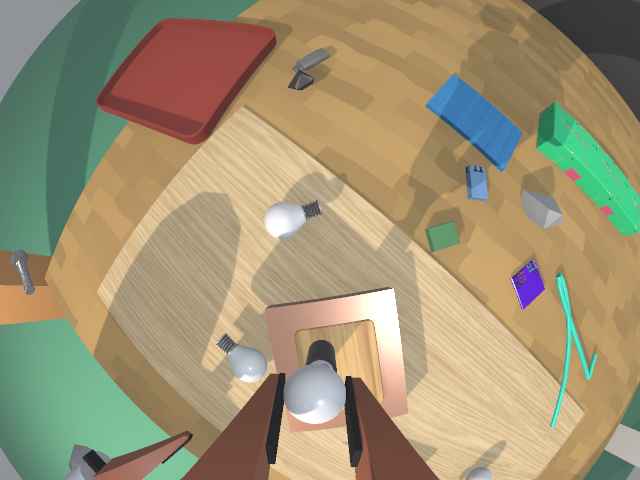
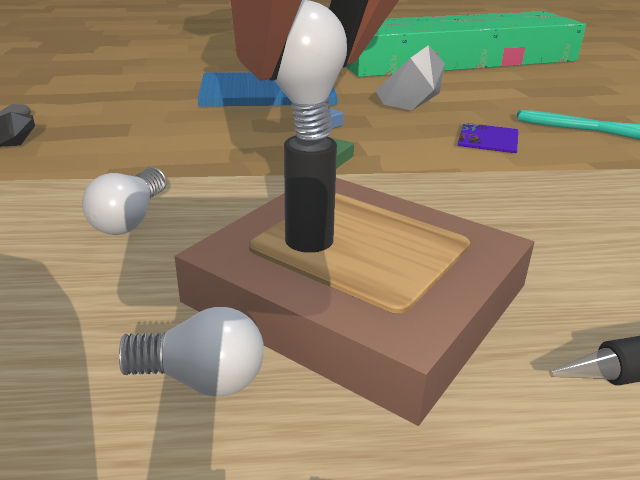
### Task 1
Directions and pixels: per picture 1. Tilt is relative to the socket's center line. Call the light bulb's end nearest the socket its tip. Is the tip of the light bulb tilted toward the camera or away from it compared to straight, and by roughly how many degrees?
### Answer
Away from the camera, 3.4°
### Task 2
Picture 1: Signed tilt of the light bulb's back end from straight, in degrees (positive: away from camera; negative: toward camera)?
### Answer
-3.4°
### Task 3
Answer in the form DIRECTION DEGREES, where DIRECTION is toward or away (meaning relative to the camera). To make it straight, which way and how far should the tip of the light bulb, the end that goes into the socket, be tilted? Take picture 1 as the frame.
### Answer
toward 3.4
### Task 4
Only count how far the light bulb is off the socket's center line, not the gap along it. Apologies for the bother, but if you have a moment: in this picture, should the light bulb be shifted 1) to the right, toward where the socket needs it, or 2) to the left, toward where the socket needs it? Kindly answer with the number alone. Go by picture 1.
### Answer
2
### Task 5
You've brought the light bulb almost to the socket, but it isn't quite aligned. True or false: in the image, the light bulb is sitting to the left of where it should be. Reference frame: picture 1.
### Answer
False
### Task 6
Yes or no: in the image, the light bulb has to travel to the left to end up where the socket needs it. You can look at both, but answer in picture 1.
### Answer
Yes
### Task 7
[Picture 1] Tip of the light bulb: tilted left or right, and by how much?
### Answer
Right by 7.4°
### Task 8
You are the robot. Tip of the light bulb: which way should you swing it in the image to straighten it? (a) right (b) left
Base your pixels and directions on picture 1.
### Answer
b
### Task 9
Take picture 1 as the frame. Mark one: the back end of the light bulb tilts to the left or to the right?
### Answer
left
